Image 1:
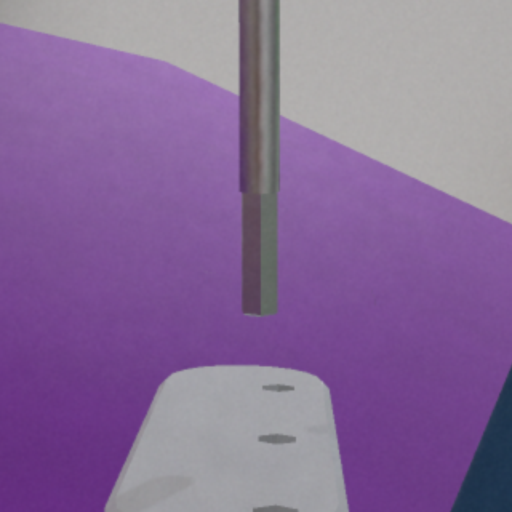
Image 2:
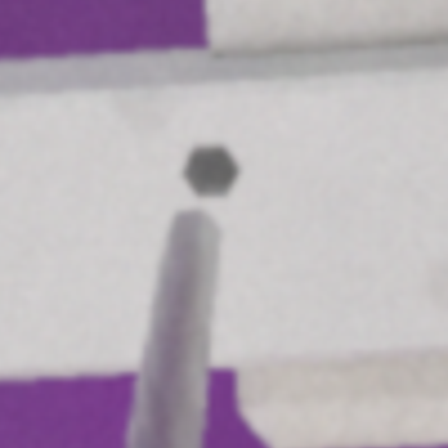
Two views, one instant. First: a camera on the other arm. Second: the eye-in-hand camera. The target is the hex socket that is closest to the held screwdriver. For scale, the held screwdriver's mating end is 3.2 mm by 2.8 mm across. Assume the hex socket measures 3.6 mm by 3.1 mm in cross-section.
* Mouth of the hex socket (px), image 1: [277, 439]
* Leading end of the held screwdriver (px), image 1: [259, 312]
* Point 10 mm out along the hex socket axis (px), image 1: [279, 318]
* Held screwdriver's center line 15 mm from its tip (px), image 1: [259, 128]
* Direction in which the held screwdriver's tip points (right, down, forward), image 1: [0.00, 0.98, 0.18]
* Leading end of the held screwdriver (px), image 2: [193, 233]
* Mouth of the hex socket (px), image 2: [210, 171]
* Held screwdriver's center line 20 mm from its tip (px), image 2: [182, 314]
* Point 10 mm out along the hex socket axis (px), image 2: [191, 202]
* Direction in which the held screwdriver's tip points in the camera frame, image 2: [0.03, -0.12, 0.99]
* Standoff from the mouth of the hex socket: 10 mm
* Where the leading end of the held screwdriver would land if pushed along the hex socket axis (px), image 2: [213, 199]
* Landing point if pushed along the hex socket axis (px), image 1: [257, 438]
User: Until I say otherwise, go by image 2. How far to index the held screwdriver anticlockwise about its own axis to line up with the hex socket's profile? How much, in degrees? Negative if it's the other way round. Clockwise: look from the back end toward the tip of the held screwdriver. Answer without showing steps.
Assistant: -5
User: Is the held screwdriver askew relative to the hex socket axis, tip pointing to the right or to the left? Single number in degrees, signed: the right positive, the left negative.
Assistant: -5
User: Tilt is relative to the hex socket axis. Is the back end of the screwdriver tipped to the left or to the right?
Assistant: right
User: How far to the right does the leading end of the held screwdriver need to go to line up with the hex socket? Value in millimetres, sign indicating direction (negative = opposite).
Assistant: 0
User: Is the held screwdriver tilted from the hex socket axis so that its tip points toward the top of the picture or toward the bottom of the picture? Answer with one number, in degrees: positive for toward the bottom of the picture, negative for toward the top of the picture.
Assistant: -1
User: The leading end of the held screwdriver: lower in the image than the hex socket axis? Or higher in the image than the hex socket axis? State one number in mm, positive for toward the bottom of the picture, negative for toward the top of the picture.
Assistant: 2
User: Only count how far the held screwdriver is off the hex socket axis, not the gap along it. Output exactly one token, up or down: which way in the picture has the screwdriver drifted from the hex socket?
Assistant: down
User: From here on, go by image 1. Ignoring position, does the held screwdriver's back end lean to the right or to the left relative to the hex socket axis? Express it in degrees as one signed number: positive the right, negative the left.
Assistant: -1
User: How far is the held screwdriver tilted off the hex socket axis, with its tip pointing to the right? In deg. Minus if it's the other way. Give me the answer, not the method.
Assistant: 1
